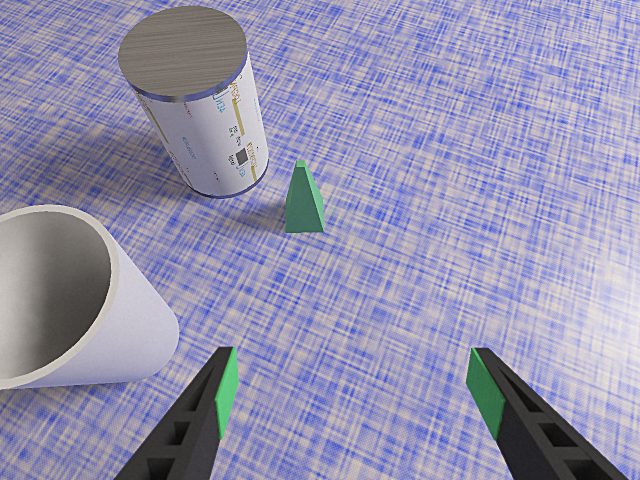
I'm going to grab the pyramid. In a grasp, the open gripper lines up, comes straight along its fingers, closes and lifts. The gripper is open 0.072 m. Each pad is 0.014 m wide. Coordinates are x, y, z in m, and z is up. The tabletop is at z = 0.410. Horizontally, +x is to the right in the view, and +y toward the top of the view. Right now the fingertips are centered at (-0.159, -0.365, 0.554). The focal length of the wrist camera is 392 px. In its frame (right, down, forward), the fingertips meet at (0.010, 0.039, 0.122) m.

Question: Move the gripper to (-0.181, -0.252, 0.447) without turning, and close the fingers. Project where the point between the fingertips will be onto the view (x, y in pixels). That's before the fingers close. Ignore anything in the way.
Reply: (302, 210)

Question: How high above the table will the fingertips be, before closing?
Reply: 0.037 m

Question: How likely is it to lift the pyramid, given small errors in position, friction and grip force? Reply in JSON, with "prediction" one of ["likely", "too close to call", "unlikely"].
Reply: {"prediction": "unlikely"}

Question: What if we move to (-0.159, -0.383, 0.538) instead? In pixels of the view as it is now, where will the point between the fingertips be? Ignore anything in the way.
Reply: (351, 425)

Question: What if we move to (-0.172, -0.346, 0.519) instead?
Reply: (312, 327)

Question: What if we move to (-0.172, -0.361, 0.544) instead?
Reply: (311, 355)

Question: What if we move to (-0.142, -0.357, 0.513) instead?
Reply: (385, 356)
